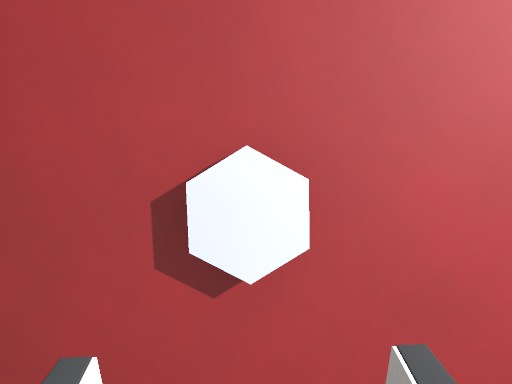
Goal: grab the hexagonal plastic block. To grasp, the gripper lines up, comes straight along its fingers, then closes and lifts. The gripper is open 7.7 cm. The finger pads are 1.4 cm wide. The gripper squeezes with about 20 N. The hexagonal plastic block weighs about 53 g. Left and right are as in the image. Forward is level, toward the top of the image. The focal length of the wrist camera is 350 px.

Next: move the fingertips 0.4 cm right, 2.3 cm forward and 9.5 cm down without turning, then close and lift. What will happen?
The fingers miss it, and close on air.
